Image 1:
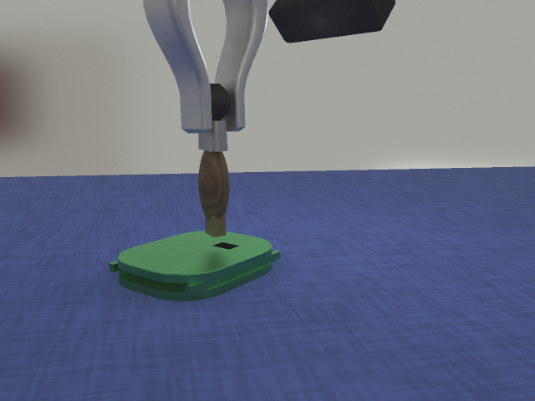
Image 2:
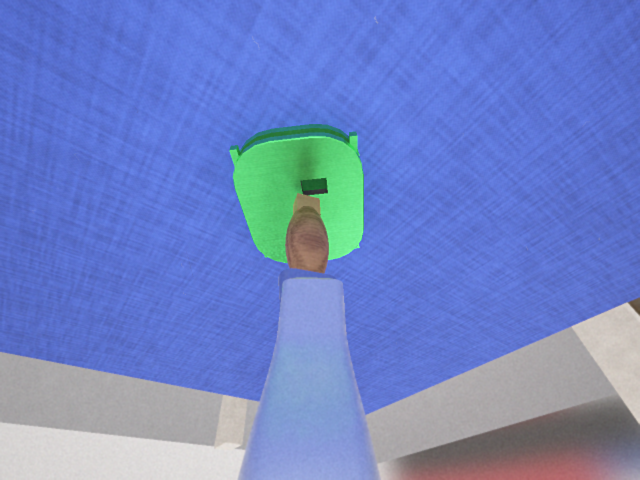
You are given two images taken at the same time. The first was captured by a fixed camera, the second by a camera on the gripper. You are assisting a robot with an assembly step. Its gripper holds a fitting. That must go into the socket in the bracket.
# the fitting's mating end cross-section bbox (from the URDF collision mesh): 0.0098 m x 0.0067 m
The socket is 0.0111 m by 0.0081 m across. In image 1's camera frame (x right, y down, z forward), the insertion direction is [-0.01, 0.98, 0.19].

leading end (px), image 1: (215, 234)
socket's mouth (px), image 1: (225, 245)
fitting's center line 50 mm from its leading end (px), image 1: (212, 131)
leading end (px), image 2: (306, 201)
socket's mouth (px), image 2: (314, 187)
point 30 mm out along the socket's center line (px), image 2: (317, 234)
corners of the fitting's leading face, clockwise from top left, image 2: (297, 193), (318, 198), (314, 209), (293, 204)
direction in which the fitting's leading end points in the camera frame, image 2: [-0.05, -0.72, 0.70]
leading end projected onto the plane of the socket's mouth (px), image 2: (306, 193)
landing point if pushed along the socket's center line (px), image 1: (215, 245)

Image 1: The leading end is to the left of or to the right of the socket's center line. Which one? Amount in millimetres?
left, 5.0 mm

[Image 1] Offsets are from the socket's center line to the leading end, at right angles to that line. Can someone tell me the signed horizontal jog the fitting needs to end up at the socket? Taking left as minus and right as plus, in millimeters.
+5.0 mm

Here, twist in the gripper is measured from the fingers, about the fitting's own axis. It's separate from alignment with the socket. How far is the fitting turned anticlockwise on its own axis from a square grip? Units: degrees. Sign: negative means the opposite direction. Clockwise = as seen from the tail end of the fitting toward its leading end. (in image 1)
-18

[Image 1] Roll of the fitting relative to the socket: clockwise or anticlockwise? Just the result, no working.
clockwise

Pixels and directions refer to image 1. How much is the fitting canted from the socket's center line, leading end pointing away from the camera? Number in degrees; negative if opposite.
1

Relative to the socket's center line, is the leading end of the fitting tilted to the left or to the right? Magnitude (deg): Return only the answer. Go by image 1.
right, 1°

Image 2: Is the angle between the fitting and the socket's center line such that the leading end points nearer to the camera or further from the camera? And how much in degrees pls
nearer, 2°
